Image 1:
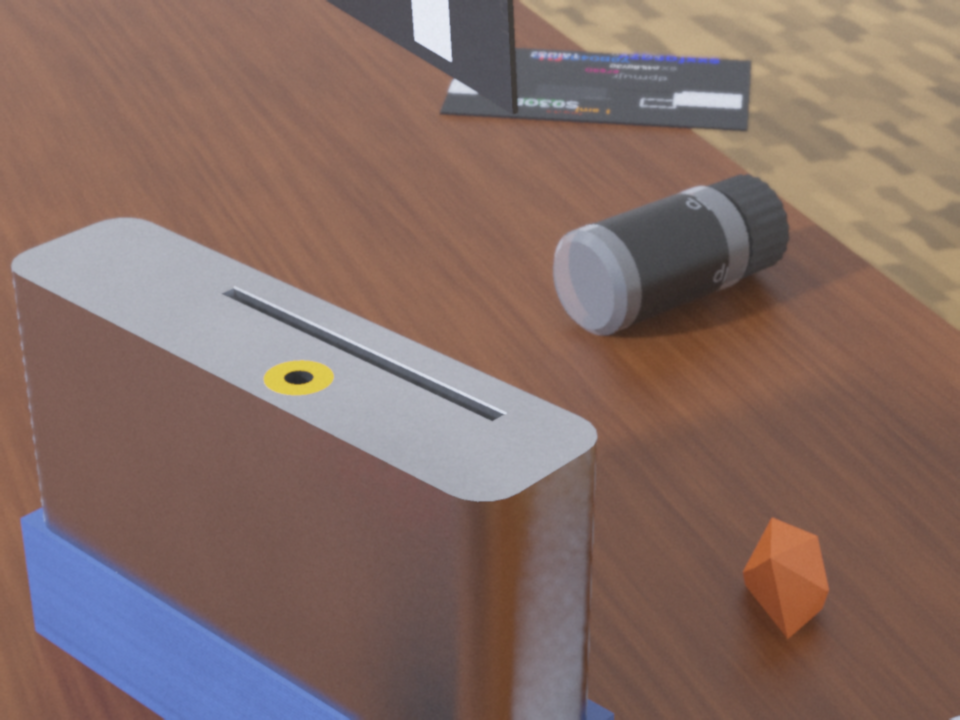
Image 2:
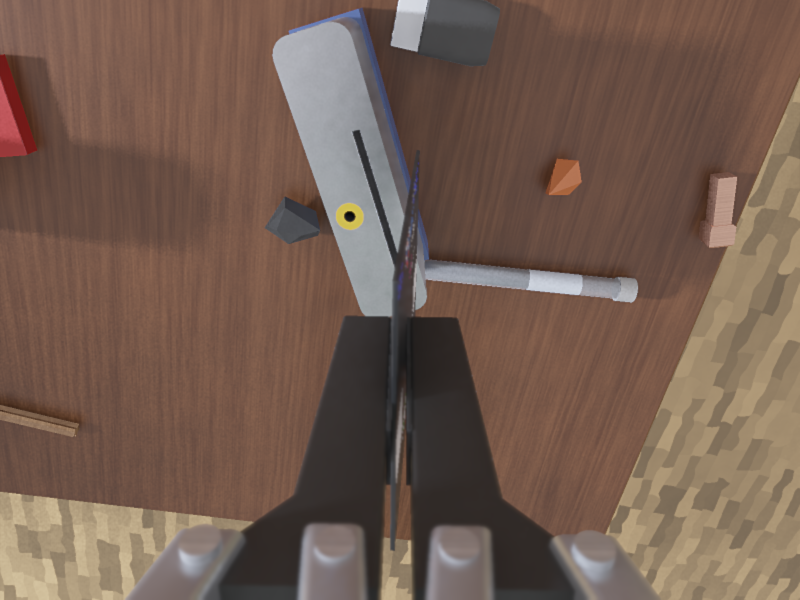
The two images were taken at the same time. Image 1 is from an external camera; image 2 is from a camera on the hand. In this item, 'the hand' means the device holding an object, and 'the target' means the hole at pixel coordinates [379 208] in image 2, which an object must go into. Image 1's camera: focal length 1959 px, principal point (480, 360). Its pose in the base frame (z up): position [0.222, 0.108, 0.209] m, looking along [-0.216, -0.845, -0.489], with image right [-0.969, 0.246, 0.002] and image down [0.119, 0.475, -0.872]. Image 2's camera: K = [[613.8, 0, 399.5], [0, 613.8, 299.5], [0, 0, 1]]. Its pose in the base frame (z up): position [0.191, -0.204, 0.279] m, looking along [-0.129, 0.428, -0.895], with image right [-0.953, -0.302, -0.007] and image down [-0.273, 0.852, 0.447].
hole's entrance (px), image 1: (355, 349)
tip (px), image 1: (411, 51)
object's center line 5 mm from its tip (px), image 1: (409, 17)
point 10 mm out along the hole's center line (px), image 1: (353, 288)
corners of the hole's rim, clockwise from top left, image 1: (220, 292), (233, 286), (505, 413), (492, 420)
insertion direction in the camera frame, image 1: [0.00, 0.87, 0.49]
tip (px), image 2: (415, 244)
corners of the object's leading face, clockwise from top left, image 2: (416, 155), (419, 155), (415, 322), (412, 322)
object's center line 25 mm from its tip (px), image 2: (411, 279)
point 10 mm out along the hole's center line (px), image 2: (378, 217)
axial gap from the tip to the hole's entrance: 4.21 cm
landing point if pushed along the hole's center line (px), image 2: (413, 200)
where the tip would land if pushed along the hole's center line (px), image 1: (416, 320)
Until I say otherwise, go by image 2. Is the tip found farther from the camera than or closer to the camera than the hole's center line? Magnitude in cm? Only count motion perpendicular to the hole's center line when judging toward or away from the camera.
0.35 cm closer
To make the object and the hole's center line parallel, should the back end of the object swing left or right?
right
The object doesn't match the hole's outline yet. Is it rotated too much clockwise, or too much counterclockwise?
It's rotated too much clockwise.
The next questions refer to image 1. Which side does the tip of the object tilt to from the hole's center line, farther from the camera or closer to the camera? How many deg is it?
1.2° farther
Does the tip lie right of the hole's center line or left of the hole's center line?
right
